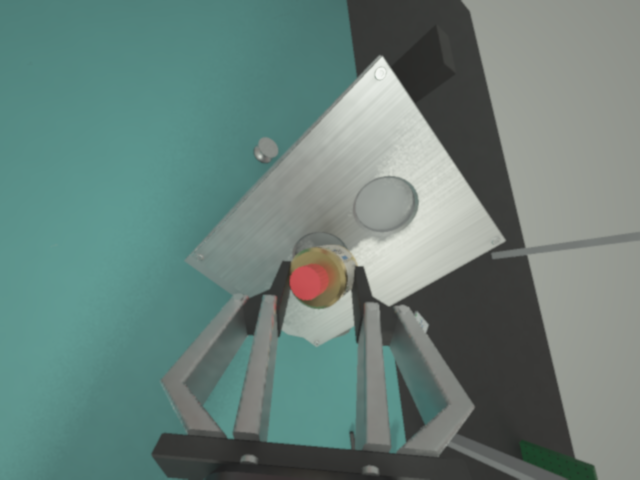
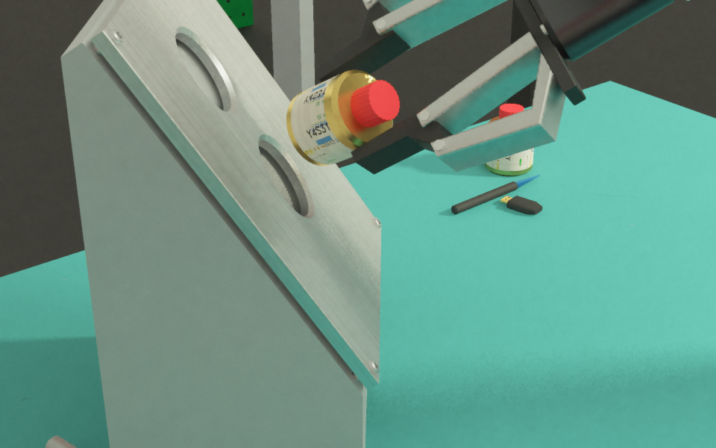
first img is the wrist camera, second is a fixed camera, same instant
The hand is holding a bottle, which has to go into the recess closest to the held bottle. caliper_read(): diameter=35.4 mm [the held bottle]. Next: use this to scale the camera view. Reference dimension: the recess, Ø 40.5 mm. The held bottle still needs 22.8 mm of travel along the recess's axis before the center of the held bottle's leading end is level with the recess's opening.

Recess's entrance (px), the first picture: (320, 256)
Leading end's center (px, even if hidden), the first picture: (334, 269)
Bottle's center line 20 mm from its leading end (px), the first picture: (323, 274)
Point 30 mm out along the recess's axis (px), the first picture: (318, 281)
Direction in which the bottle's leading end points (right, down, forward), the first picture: [0.38, -0.05, 0.92]
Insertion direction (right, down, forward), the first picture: [0.06, -0.52, 0.85]
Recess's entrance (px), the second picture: (286, 176)
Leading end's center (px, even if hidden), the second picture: (314, 129)
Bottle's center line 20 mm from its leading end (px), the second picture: (342, 117)
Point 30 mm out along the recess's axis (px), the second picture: (340, 143)
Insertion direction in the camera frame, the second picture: [-0.83, 0.48, 0.27]
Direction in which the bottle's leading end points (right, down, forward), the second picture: [-0.65, 0.20, 0.73]
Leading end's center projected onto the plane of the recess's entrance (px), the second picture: (273, 154)
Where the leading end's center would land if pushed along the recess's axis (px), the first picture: (334, 252)
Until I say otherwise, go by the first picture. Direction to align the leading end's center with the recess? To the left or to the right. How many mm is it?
10 mm left
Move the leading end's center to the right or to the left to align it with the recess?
Left
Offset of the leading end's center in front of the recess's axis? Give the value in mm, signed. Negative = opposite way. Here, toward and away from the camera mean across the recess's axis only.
+5
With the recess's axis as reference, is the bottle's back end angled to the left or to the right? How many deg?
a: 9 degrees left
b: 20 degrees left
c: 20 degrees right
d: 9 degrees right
b
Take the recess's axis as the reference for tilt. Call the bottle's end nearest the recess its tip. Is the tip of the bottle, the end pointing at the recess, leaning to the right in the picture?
Yes
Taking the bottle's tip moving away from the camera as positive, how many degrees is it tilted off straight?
27°
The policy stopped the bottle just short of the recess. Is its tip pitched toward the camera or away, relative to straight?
Its tip is pitched away from the camera.
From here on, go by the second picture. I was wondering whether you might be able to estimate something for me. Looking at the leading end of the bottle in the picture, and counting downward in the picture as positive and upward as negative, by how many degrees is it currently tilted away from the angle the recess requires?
-6°
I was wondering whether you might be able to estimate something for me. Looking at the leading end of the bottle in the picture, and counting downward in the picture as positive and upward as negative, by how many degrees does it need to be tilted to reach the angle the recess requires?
+6°
